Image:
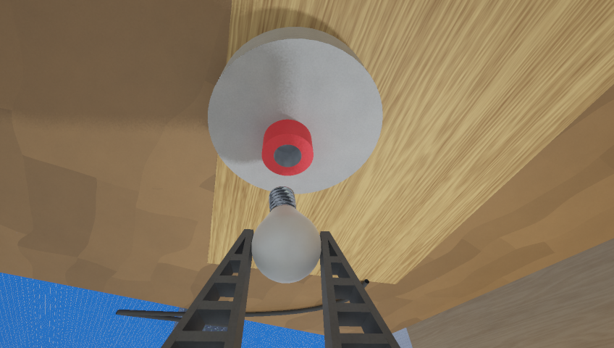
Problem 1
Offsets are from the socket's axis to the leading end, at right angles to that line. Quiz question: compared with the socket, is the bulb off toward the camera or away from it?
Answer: Away from it
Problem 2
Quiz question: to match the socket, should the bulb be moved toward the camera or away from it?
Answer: Toward it
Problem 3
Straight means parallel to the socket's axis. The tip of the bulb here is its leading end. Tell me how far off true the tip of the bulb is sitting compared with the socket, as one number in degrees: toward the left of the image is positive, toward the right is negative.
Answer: 4.7°
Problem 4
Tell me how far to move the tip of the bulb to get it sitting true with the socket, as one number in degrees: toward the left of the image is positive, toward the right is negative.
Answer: -4.7°
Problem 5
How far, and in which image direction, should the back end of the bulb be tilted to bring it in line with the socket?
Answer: 4.7° to the left
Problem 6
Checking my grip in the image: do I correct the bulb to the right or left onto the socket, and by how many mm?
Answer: Right, 3.1 mm
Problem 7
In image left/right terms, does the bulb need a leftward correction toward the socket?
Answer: No
